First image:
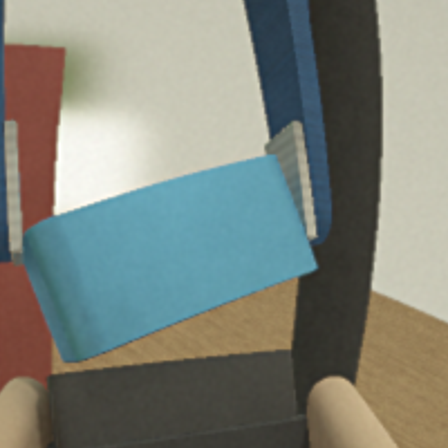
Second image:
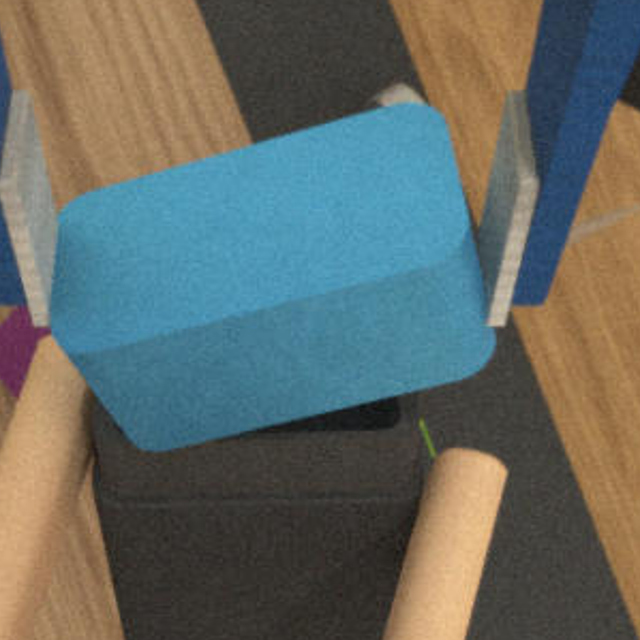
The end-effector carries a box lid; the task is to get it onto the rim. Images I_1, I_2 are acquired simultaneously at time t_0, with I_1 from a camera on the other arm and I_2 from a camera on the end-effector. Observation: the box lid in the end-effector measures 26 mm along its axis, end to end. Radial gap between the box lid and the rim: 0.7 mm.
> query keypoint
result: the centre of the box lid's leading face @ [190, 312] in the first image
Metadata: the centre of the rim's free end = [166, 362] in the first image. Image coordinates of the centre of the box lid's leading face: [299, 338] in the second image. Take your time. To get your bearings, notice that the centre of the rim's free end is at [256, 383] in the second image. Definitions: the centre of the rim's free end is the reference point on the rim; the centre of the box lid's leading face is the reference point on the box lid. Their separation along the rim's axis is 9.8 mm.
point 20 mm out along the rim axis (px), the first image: [155, 267]
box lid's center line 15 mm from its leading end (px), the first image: [164, 245]
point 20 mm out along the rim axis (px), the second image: [254, 291]
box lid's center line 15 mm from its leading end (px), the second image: [269, 276]
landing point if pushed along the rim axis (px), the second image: [298, 382]
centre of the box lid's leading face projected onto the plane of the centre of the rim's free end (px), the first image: [195, 359]
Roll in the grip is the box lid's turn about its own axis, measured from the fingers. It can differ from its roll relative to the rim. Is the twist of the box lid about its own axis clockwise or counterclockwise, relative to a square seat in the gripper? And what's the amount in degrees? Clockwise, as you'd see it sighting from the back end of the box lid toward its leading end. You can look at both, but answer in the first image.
5.6° counterclockwise
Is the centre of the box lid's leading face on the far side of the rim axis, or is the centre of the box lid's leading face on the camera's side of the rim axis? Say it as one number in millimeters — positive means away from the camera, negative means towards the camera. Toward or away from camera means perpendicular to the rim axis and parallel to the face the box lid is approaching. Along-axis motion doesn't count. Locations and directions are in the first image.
2
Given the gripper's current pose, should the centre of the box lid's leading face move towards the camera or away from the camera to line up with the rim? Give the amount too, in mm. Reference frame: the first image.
2 mm towards
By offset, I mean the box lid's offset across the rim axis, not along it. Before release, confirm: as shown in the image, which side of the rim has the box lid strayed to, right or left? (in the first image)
Right
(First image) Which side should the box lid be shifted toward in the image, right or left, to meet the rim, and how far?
Left, 6 mm
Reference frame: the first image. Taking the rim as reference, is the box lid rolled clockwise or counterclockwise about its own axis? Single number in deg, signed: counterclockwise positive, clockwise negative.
3.3
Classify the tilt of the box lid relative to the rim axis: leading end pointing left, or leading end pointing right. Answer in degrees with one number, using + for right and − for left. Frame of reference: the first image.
13.9
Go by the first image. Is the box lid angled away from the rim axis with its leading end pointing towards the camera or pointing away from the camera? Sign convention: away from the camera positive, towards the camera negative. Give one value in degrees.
10.1
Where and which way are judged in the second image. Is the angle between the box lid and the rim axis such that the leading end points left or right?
right
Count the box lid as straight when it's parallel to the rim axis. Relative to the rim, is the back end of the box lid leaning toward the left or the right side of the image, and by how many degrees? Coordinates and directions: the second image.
Toward the left side, 16.1 degrees
